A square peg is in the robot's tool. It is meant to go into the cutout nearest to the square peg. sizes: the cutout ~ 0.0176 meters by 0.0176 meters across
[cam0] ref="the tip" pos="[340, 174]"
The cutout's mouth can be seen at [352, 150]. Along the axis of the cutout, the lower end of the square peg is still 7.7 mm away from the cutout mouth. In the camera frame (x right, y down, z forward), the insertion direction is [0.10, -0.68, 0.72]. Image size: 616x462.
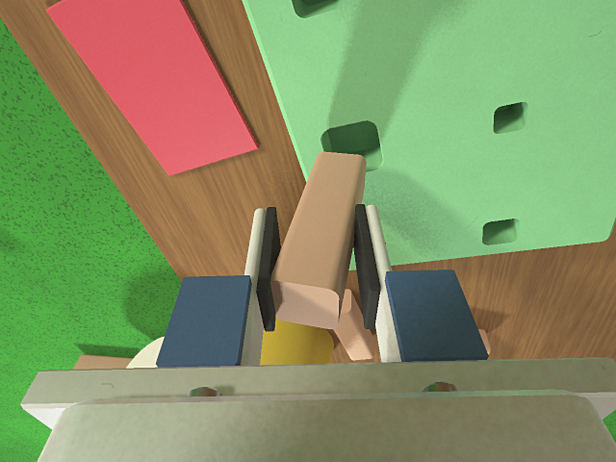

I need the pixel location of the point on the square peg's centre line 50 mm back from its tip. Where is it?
[303, 306]

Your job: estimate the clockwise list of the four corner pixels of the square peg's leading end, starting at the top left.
[316, 151], [367, 155], [363, 196], [317, 191]

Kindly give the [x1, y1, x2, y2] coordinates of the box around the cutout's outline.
[319, 119, 384, 177]

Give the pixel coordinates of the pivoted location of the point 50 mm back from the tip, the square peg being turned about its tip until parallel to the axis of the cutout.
[333, 306]

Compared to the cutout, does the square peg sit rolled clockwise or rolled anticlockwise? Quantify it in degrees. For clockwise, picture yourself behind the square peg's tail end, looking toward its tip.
clockwise, 14 degrees

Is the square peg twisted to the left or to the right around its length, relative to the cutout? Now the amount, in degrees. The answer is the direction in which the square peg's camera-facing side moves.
right, 14 degrees

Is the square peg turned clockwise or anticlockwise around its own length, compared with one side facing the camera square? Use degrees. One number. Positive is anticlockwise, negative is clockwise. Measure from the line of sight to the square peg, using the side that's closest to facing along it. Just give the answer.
+12

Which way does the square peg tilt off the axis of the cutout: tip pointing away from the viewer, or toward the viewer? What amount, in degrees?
toward, 1 degree

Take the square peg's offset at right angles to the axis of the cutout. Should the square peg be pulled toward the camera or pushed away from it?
pulled

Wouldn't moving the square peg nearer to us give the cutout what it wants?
Yes

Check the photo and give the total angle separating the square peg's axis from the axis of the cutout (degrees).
8 degrees
